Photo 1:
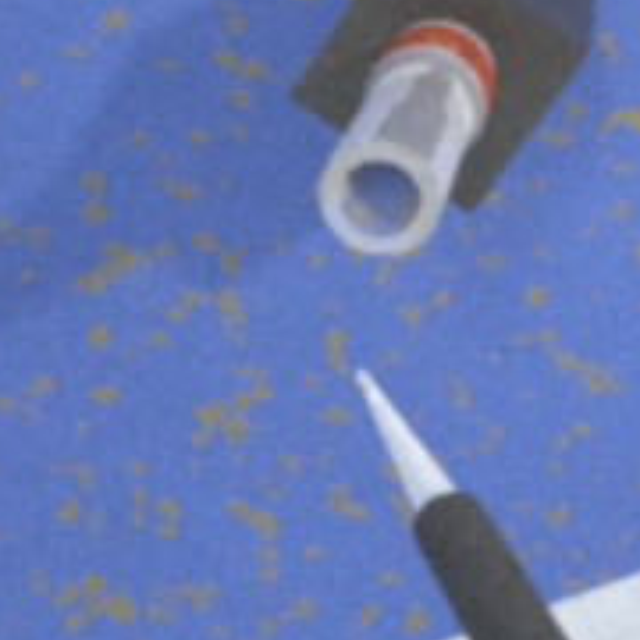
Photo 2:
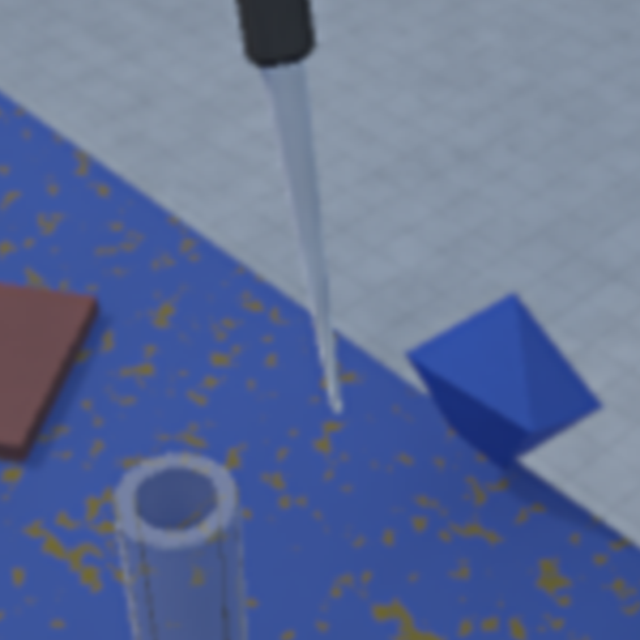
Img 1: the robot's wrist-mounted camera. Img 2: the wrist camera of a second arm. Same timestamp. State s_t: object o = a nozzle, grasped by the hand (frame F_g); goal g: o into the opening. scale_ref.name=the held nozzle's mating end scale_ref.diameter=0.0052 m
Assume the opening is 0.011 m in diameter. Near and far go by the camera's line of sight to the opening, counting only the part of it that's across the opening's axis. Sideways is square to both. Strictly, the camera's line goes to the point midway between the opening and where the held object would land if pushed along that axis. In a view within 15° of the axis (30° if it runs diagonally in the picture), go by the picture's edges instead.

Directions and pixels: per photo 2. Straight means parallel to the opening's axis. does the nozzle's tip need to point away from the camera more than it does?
yes
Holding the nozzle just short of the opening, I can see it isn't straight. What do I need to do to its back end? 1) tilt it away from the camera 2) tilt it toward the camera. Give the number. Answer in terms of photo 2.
2
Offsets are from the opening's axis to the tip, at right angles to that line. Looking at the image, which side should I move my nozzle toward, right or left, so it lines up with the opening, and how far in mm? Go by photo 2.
Left, 20.9 mm
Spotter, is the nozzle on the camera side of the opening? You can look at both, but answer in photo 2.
No
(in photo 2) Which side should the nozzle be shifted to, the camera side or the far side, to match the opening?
The camera side, 4.5 mm.
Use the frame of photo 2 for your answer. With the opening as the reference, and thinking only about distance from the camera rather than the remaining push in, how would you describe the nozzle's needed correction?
Closer to the camera
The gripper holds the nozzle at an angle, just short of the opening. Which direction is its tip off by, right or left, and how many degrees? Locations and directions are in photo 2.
Right, 7.4 degrees
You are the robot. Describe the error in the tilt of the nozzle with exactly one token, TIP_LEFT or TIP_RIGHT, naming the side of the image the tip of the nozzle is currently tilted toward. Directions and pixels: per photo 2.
TIP_RIGHT
